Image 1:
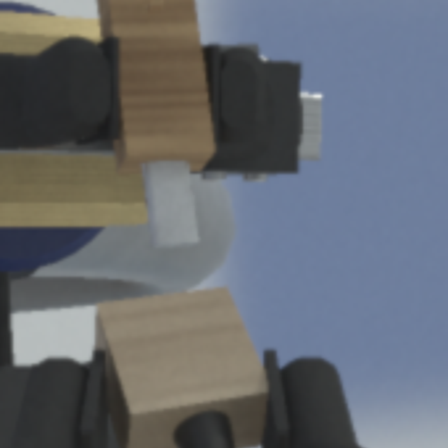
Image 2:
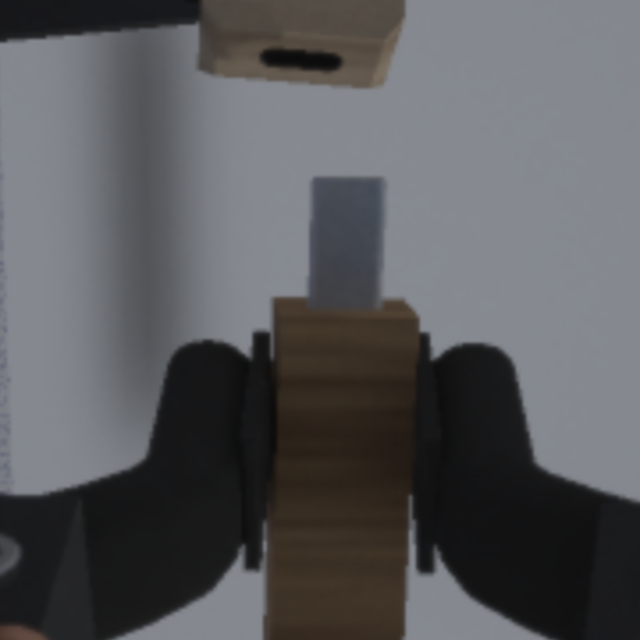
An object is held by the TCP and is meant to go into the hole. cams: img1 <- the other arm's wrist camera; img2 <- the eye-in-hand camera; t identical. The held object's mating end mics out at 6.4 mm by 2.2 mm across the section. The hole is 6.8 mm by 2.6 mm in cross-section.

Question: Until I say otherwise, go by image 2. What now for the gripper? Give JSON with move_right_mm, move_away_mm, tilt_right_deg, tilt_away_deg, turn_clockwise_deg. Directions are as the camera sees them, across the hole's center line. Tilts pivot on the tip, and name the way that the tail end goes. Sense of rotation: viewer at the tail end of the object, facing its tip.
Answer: {"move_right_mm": -4.2, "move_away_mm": -3.3, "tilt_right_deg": 1, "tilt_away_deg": -35, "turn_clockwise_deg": 0}

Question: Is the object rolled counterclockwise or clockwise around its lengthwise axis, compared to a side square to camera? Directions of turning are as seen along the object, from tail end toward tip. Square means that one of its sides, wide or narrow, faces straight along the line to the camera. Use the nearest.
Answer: Clockwise

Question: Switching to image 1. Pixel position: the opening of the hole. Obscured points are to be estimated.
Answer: [159, 315]

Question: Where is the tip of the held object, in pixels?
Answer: [175, 245]

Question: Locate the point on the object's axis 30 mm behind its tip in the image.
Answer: [148, 29]

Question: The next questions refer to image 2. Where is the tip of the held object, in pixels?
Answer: [349, 177]

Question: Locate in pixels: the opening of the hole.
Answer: [301, 60]

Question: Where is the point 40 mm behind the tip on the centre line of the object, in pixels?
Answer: [332, 618]

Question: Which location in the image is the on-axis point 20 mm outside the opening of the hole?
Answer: [296, 273]

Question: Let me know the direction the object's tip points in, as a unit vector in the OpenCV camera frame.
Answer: [0.03, -0.98, -0.20]

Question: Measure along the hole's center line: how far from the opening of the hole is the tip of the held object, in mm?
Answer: 10 mm

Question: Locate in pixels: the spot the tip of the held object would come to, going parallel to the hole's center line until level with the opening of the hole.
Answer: [350, 81]

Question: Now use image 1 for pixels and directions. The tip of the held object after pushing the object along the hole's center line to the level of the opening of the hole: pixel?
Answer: [195, 295]

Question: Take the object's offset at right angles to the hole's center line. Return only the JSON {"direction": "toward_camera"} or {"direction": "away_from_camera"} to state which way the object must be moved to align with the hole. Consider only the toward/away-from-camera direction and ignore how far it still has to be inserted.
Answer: {"direction": "away_from_camera"}

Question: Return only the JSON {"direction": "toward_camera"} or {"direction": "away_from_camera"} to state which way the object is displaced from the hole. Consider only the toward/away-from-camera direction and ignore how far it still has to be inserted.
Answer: {"direction": "toward_camera"}
